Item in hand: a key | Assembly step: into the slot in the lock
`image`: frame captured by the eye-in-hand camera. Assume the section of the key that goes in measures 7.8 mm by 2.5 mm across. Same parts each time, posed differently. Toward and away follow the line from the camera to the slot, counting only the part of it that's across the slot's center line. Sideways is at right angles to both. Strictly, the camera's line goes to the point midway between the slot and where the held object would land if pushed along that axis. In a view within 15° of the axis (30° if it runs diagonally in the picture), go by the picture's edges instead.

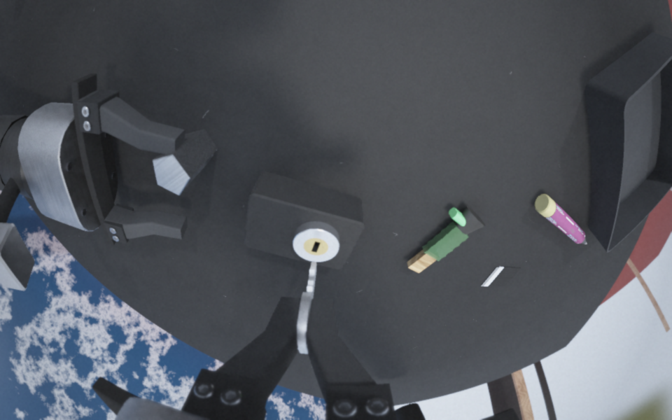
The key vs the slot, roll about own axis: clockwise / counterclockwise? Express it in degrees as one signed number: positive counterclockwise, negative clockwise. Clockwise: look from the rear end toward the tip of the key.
17
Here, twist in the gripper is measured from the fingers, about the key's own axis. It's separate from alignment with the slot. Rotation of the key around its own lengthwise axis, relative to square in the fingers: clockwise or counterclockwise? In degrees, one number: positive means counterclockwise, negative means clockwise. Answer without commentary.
0
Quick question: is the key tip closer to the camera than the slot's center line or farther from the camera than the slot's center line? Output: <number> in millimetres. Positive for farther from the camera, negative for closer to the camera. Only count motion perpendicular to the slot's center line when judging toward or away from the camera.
0.2
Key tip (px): (314, 263)
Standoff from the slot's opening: 11.5 mm

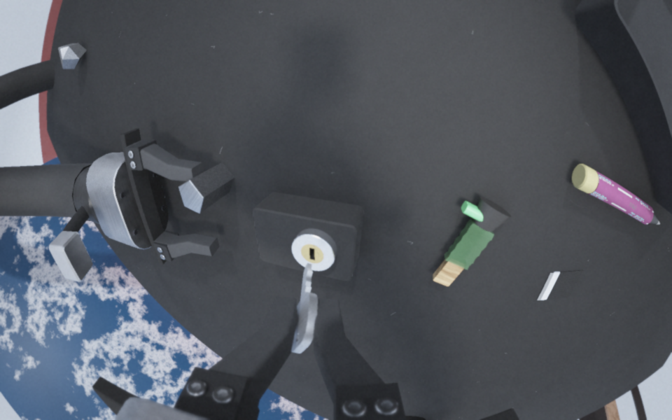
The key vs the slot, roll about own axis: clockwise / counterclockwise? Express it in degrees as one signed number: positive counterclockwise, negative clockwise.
-23
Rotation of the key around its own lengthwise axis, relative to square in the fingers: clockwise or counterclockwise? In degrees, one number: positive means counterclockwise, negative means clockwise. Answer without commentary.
-23
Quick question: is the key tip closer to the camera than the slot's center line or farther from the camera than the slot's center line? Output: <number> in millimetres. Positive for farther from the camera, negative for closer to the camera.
-3.2
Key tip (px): (308, 264)
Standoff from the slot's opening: 11.7 mm

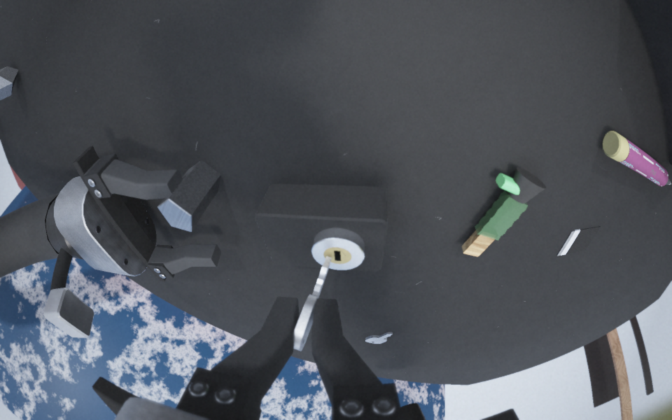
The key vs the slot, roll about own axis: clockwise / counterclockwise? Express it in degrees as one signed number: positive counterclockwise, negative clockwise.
-9
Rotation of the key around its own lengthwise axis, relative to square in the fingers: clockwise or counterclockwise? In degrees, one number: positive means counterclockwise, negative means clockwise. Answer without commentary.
-2
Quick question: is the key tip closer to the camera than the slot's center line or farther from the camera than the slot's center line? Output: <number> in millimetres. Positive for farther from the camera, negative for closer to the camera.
2.0
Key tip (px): (328, 257)
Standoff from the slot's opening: 0.6 mm

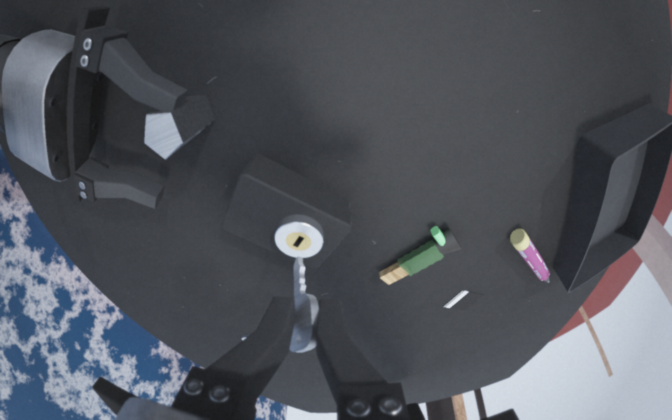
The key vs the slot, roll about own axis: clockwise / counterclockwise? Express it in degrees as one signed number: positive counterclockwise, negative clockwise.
-1
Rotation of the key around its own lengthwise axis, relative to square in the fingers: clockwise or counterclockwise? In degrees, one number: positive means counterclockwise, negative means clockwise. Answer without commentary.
-32
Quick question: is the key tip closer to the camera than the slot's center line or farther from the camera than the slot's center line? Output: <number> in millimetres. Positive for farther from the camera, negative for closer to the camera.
2.1
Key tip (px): (299, 257)
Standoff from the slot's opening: 9.1 mm

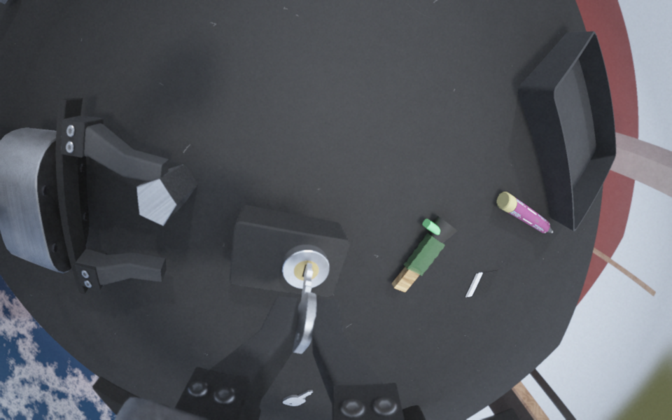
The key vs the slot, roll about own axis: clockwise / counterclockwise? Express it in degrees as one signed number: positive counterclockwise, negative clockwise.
-3
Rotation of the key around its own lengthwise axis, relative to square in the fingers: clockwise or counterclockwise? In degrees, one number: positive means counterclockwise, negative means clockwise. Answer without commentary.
-20
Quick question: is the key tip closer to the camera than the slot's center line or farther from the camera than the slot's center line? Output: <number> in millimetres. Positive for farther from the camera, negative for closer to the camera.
-5.7
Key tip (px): (309, 264)
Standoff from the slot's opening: 2.8 mm

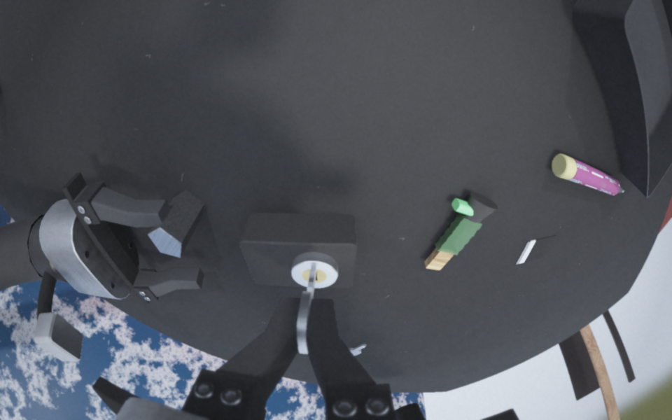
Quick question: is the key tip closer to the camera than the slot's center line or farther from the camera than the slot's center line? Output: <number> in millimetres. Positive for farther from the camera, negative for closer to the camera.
-8.8
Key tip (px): (313, 266)
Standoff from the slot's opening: 0.3 mm

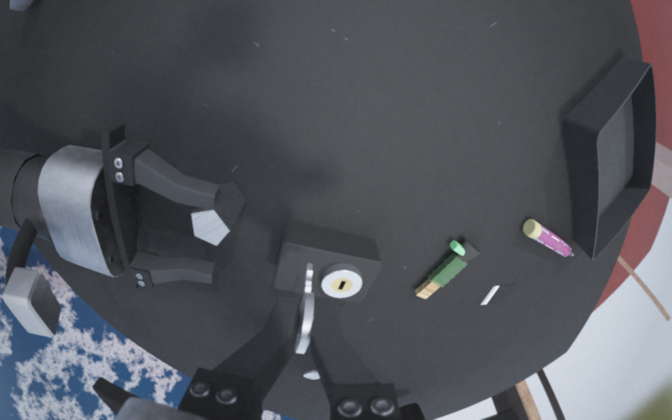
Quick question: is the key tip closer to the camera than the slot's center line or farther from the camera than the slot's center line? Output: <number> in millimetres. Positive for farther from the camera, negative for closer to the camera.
-28.5
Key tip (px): (309, 264)
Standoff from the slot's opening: 10.6 mm

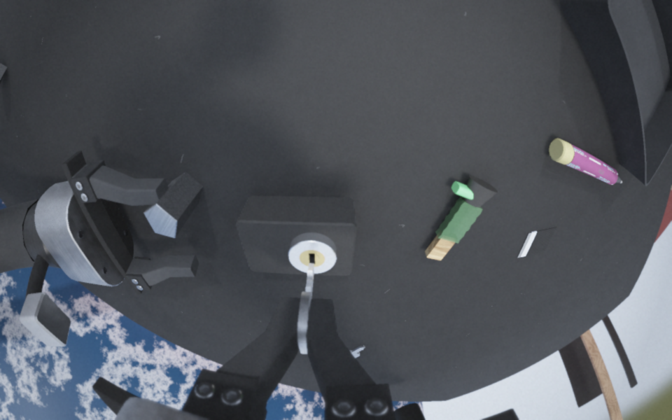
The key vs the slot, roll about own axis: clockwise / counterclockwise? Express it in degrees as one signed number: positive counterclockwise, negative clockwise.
0
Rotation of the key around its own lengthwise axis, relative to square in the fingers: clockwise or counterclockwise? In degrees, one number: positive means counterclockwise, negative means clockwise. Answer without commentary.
0
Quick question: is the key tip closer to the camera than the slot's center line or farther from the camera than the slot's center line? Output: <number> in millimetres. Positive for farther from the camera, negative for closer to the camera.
0.0
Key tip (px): (311, 264)
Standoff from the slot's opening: 4.2 mm
